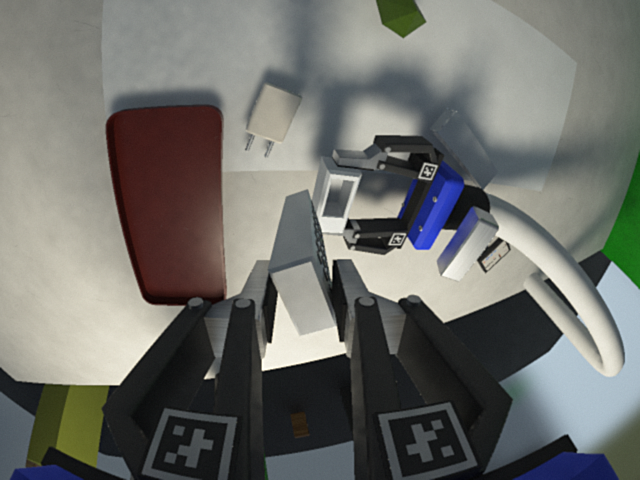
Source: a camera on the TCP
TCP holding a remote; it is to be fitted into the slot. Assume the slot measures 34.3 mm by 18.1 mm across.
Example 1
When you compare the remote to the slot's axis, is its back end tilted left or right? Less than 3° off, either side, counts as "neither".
neither
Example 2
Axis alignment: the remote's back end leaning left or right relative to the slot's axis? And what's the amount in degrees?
1° left
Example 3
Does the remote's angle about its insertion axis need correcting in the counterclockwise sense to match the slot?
No.
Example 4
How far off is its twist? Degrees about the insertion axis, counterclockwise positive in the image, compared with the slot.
+27
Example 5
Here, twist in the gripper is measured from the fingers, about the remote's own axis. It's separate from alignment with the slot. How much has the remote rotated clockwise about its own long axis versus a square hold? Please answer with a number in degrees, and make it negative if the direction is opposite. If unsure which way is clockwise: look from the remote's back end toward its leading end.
-18
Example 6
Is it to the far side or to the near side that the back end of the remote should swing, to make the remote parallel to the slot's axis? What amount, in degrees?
21° to the far side
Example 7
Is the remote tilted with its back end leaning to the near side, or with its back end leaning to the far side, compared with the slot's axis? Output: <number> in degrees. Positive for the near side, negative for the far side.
+21
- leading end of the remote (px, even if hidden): (304, 212)
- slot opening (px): (338, 199)
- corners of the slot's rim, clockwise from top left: (332, 179), (354, 181), (343, 217), (322, 215)
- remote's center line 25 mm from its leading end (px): (304, 223)
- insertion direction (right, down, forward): [-0.17, -0.67, 0.72]
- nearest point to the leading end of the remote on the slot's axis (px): (340, 205)
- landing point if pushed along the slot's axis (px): (302, 206)
